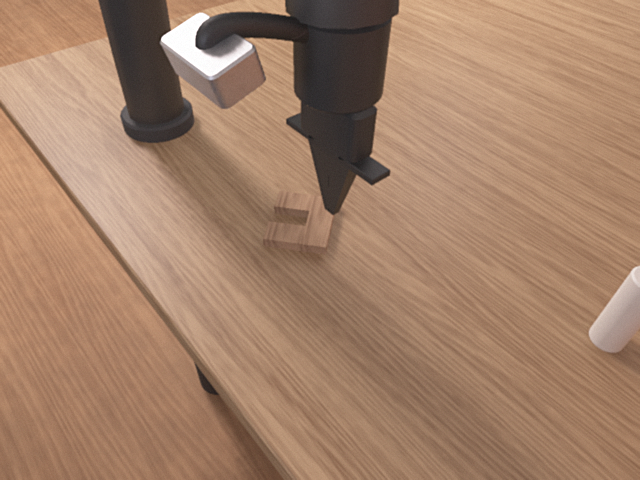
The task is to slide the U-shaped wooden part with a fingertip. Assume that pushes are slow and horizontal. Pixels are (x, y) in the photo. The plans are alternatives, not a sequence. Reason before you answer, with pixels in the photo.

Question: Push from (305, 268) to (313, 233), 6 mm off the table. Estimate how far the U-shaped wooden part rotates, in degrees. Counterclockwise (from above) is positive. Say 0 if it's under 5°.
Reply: Center of mass: (304, 221)
Looking along the push, its line passes 13 mm right of the center of mass.
Pushing on the right turns it counterclockwise.
Answer: 11

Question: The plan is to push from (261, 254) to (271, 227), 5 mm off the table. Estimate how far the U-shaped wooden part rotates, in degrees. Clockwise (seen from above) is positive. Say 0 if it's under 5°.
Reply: Center of mass: (304, 221)
Looking along the push, its line passes 32 mm left of the center of mass.
Pushing on the left turns it clockwise.
Answer: 23

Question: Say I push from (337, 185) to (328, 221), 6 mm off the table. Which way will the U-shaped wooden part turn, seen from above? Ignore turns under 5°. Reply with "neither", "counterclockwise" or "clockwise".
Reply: Center of mass: (304, 221)
Looking along the push, its line passes 26 mm left of the center of mass.
Pushing on the left turns it clockwise.
Answer: clockwise

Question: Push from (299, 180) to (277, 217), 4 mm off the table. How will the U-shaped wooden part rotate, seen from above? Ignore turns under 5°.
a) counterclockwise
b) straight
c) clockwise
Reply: Center of mass: (304, 221)
Looking along the push, its line passes 29 mm right of the center of mass.
Pushing on the right turns it counterclockwise.
Answer: a

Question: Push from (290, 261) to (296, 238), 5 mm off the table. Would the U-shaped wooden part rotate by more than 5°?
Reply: Center of mass: (304, 221)
Looking along the push, its line passes 3 mm left of the center of mass.
That leaves almost no lever to turn it.
Answer: No
